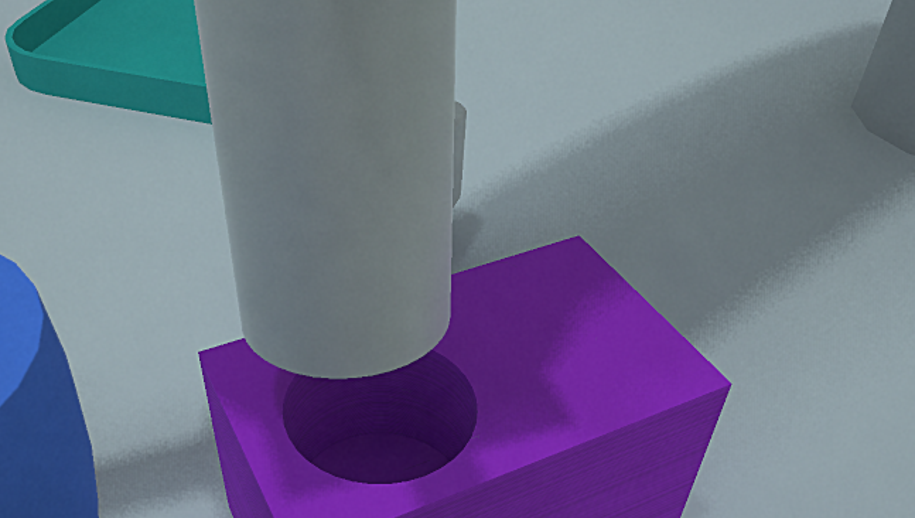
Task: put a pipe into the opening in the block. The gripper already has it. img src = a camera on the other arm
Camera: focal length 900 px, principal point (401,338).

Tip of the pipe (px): (346,313)
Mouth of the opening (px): (380,405)
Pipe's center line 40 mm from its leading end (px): (330,59)
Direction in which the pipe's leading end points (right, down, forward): [0.01, 0.81, 0.59]
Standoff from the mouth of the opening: 19.1 mm
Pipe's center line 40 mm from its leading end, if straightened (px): (336,76)
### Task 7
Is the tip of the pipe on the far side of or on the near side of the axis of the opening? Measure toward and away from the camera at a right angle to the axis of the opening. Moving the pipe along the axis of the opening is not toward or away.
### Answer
Far side
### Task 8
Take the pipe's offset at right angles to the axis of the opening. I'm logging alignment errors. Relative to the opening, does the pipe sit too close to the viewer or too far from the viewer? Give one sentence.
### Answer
It sits too far from the viewer.
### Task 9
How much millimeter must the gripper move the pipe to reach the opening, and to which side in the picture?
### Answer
5.2 mm to the right
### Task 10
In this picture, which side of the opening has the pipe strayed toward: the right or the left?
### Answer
It has strayed toward the left.
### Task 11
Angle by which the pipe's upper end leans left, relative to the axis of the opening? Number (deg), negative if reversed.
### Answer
1
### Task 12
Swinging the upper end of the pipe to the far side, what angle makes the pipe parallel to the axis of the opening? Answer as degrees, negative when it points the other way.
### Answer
-8
